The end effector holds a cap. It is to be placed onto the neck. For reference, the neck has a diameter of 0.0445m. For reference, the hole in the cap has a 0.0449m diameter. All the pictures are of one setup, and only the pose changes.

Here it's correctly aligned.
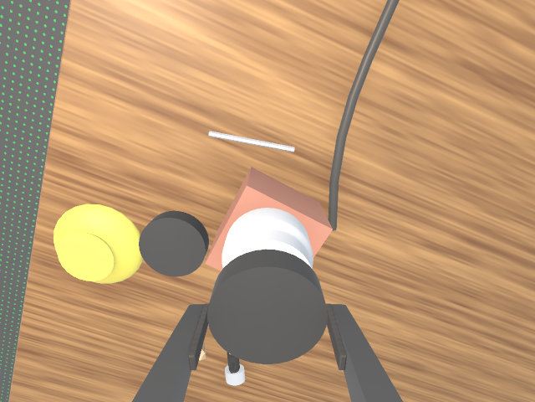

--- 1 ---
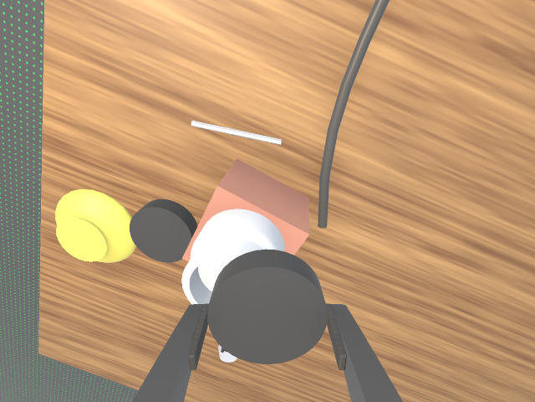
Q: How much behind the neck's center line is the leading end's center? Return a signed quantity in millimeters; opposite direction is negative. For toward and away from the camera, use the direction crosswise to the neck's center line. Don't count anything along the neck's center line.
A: -7.1
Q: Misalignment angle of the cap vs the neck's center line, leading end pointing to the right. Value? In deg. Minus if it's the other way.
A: -5
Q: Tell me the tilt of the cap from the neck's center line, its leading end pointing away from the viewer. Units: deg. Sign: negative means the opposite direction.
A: 8
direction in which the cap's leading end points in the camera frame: [0.00, -0.33, 0.94]

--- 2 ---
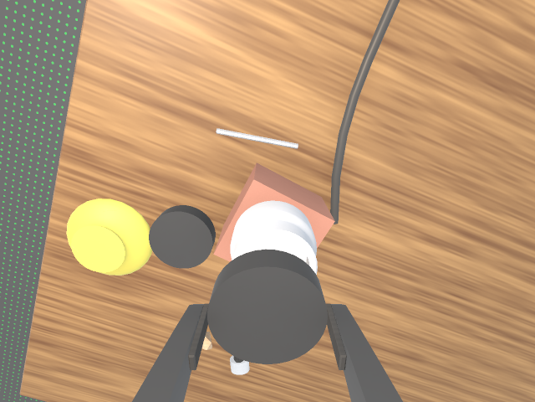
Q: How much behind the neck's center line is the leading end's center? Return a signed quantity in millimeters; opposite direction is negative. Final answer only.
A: 0.7
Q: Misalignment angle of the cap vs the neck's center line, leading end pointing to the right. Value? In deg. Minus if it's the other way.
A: 0
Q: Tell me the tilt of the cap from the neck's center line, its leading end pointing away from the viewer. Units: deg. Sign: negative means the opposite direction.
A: 0
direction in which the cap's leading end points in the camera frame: [0.00, -0.33, 0.94]
